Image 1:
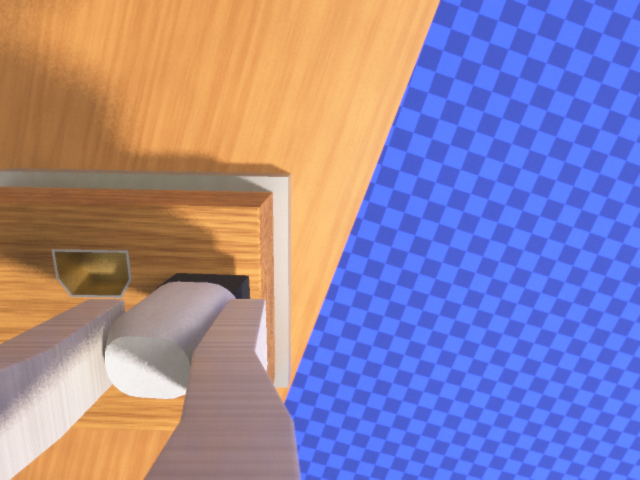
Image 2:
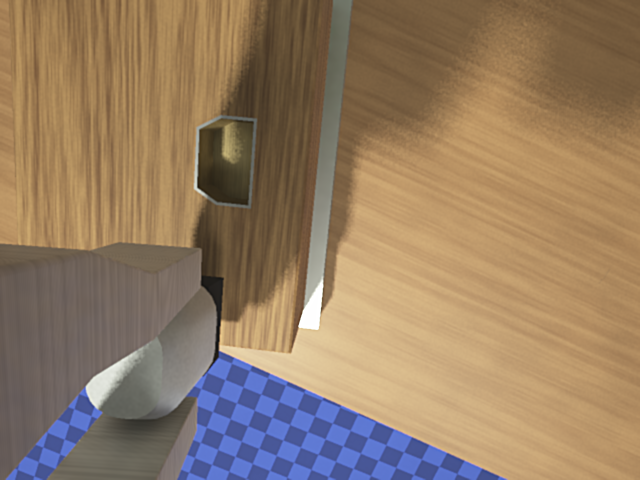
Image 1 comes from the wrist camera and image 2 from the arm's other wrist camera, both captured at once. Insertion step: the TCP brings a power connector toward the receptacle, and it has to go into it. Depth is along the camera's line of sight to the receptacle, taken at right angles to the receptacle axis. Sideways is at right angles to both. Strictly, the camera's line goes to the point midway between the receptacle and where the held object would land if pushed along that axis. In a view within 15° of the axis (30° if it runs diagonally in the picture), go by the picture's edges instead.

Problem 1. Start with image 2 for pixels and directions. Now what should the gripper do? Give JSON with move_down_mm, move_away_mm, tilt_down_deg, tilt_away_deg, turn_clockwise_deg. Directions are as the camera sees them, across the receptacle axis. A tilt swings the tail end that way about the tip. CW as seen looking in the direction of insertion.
{"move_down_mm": -31.1, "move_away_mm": -26.7, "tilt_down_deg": 5, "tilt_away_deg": 3, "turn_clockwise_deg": 1}
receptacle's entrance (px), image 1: (93, 274)
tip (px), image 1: (214, 296)
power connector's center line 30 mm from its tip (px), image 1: (166, 348)
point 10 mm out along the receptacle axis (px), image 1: (74, 285)
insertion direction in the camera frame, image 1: [0.00, -0.26, 0.97]
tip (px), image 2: (195, 315)
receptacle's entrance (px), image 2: (224, 161)
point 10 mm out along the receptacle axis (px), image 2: (213, 162)
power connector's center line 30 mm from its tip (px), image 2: (143, 354)
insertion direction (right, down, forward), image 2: [0.07, -0.19, 0.98]
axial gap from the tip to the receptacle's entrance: 9.0 mm
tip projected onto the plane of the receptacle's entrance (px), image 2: (206, 303)
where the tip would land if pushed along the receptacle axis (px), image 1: (222, 285)
